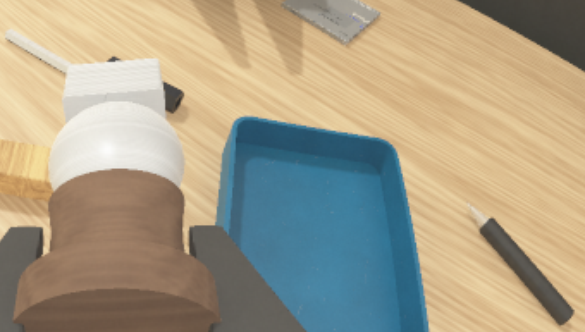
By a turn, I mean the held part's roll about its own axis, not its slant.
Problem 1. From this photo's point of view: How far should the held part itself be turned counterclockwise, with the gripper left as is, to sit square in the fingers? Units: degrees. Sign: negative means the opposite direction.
-5
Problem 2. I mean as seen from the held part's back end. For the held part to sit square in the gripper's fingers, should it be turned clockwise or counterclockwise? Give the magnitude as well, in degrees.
Clockwise, 5°
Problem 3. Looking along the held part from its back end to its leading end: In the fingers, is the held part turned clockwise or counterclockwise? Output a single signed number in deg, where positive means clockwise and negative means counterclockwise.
-5
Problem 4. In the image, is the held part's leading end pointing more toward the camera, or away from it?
Away
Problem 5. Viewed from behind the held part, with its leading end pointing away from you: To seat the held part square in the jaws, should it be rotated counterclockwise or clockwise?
Clockwise
